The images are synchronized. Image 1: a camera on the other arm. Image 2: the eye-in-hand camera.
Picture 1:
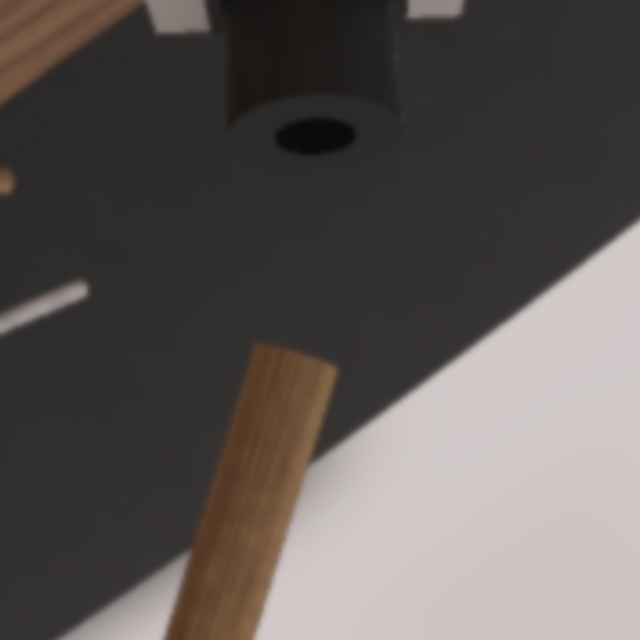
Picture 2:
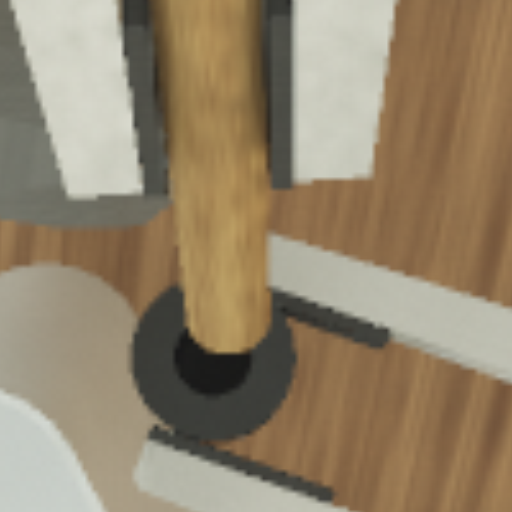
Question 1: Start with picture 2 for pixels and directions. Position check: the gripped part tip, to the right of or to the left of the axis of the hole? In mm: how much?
2.0 mm right
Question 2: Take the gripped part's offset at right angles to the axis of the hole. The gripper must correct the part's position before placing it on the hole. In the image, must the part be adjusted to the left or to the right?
To the left
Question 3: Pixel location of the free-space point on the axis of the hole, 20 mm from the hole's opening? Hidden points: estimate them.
(211, 347)
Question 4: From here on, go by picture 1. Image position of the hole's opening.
(315, 136)
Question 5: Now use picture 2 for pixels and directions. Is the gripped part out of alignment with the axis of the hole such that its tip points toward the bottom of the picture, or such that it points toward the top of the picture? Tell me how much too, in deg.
22° down
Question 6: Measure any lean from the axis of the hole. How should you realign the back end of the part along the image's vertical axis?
Tilt it down
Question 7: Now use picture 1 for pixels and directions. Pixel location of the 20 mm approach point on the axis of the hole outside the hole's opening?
(324, 293)
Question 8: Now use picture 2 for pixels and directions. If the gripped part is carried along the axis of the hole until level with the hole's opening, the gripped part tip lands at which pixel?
(229, 333)
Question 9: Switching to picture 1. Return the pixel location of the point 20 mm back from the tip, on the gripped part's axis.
(243, 529)
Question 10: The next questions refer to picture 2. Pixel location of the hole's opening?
(213, 357)
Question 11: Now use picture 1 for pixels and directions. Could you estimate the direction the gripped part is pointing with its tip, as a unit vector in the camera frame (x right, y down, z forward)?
[0.29, -0.93, 0.24]
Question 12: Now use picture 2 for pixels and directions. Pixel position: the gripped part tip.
(228, 315)
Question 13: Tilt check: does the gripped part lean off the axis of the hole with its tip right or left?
Right
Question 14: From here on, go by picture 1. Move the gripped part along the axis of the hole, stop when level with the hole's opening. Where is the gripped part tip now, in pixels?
(285, 135)
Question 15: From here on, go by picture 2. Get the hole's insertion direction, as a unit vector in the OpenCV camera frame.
[0.00, 0.04, 1.00]
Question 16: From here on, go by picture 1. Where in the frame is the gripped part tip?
(296, 357)
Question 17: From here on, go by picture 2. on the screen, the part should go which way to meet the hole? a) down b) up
a
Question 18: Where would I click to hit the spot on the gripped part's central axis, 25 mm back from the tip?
(220, 206)
